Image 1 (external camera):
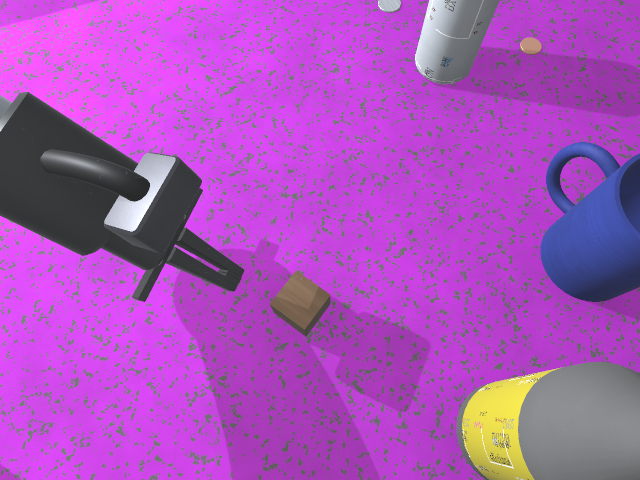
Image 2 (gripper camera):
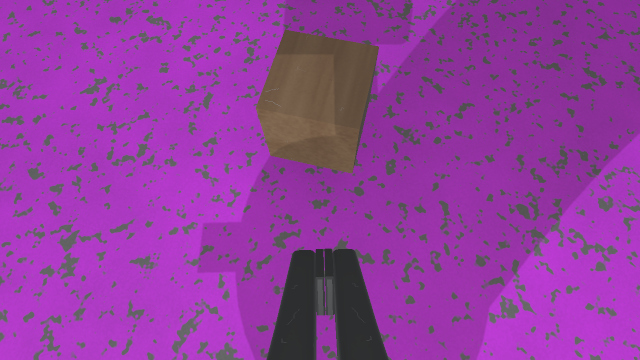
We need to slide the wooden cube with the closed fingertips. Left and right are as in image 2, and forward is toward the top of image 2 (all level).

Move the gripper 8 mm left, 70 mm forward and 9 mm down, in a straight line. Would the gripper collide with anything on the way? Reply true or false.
true

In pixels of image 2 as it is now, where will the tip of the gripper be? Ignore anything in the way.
(303, 92)

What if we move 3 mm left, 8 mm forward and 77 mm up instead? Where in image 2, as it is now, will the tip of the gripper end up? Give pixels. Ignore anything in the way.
(293, 75)
